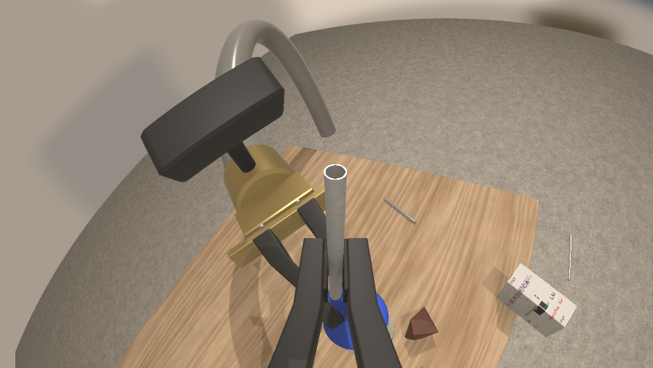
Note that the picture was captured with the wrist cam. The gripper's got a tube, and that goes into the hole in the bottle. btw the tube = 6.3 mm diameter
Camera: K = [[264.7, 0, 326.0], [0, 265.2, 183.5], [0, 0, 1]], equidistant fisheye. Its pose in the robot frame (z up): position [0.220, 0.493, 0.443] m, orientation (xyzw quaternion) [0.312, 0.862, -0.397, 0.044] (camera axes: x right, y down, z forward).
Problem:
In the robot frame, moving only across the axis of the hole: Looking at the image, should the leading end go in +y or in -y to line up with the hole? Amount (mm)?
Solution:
0 mm
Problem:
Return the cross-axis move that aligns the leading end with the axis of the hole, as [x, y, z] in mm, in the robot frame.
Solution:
[-0.1, -0.3, 0.0]
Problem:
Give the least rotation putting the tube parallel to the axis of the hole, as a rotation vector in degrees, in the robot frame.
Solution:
[9, 14, 0]
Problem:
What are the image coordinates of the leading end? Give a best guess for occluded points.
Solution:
(335, 295)
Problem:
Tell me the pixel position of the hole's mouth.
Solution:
(335, 295)
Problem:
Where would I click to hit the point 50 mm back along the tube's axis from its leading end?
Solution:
(335, 250)
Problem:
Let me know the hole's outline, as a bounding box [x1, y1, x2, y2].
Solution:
[329, 289, 342, 301]
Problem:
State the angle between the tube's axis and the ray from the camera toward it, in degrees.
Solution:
20.7°
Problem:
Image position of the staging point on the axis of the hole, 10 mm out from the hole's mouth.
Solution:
(330, 289)
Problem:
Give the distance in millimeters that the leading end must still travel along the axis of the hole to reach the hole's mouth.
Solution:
1 mm
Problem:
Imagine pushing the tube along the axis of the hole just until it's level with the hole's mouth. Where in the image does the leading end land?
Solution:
(336, 295)
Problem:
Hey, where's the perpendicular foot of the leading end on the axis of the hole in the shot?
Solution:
(335, 294)
